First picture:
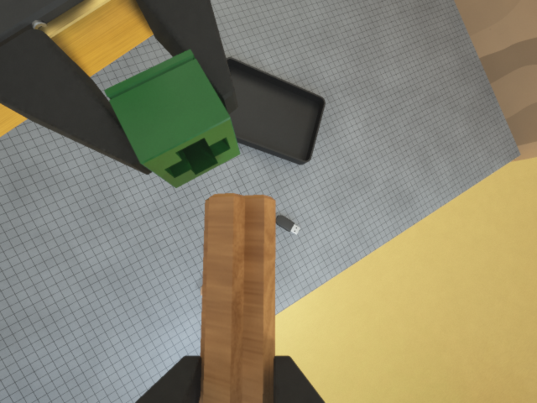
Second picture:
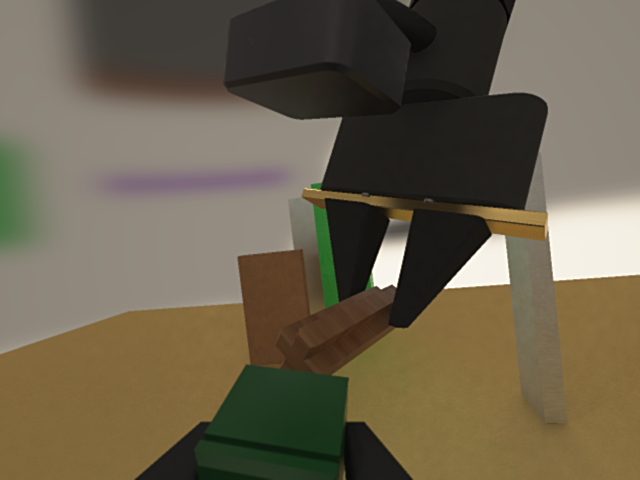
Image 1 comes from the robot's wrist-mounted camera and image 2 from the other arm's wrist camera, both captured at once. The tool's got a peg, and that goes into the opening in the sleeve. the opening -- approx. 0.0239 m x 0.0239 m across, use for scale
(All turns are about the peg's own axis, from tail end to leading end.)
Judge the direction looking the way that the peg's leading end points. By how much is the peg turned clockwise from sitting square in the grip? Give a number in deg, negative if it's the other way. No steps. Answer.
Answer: -25.0
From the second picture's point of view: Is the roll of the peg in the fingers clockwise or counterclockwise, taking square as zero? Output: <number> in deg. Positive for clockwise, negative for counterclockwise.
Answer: +25.0
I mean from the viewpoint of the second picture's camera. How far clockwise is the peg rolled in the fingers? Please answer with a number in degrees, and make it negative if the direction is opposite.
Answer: +25.0
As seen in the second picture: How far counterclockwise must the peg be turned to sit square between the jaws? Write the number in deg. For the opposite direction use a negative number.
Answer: +25.0
